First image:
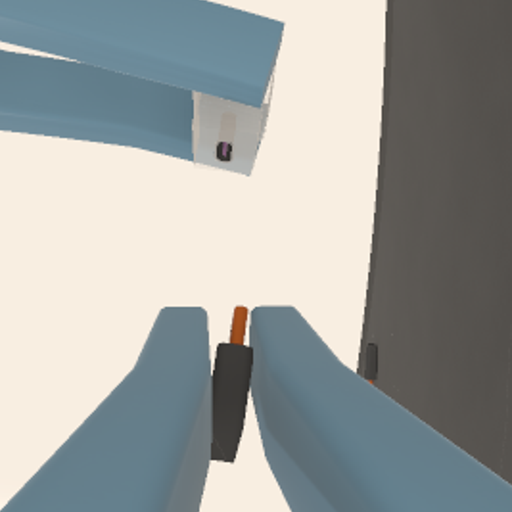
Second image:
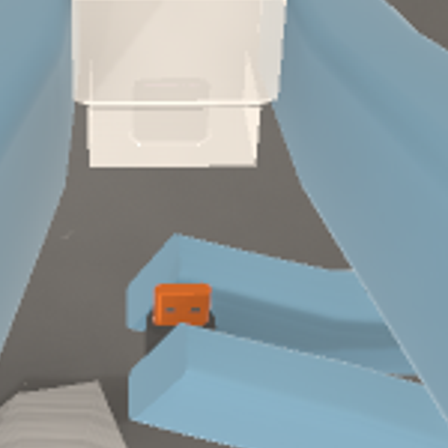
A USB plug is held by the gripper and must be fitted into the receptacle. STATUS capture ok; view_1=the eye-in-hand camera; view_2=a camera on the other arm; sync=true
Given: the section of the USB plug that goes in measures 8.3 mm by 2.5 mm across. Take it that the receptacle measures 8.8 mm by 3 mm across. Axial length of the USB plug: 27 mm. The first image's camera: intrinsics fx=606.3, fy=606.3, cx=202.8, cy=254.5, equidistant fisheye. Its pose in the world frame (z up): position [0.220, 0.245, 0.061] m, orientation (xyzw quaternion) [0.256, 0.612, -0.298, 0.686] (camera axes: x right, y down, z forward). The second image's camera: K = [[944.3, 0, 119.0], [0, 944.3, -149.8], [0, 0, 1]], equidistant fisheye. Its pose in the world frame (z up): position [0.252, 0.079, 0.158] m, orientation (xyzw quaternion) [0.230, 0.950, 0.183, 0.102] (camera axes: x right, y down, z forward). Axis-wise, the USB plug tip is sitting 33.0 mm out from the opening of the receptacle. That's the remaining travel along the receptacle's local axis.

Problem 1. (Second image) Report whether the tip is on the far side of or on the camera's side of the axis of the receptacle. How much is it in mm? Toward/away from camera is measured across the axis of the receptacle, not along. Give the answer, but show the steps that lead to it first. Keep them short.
The second image: tip at (182, 288), receptacle at (170, 134)
The first image: tip at (240, 310), receptacle at (224, 151)
Let g be the gap along the axis, d the offset away from the second image's camera, and s the offset to the right in the second image
s ≈ 2.6 mm
In the second image it looks 22.7 mm out along the axis: 0.82 g - 0.57 d + 0.01 s = 22.7
In the first image it looks 7.5 mm across the axis (right is positive): 0.99 d - 0.12 s = 7.5
Solving: g = 33.1 mm, d = 7.9 mm
=> Far side, 7.9 mm
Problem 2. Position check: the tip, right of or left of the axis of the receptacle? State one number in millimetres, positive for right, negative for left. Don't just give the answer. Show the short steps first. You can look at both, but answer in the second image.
Tip at (182, 288), receptacle at (170, 134)
Gap along the axis ≈ 33.0 mm
Pushed straight in, it lands at (192, 100)
Its miss has a component of 21.0 px right
Scale that way ≈ 8.19 px/mm
Offset = 21.0 / 8.19 = 2.6 mm
=> 2.6
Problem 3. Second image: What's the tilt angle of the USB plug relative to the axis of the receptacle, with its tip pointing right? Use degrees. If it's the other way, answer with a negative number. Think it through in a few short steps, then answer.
Tip at (182, 288)
10 mm back along its center line: (180, 334)
If it were straight, that would be at (180, 334)
The difference has a component of 0.0 px right
At about 6.68 px/mm, that's 0.0 / 6.68 = 0.0 mm
Its back end leans asin(0.0 / 10) = 0° that way
=> 0
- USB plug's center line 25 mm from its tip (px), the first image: (220, 447)
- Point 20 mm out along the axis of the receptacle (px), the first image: (209, 243)
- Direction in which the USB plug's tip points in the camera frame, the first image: [0.15, -0.94, 0.29]
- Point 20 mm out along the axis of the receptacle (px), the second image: (165, 258)
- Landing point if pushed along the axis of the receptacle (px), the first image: (262, 150)
